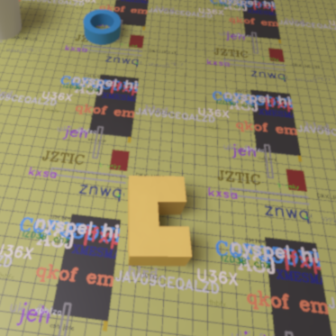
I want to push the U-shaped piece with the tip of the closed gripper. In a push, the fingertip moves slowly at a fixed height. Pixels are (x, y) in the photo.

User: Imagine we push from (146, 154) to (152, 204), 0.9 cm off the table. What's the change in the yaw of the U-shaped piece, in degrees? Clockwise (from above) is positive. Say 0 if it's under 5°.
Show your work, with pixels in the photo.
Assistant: In the photo, it goes mostly down.
The center of mass is at (154, 220).
The push's line passes through the center of mass.
Pushing down, through the center of mass, slides it with almost no turn.
Answer: 0
